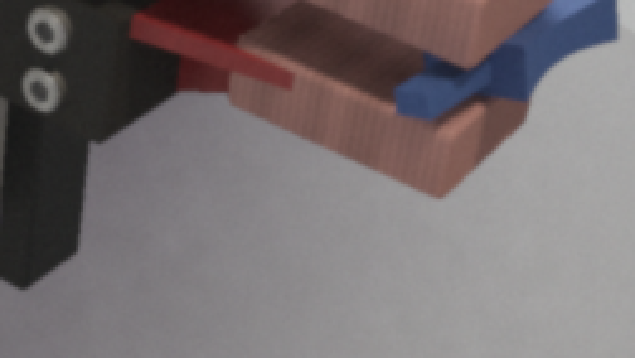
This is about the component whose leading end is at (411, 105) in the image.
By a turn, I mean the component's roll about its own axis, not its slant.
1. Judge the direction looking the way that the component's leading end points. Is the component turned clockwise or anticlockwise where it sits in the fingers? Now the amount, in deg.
17 degrees clockwise
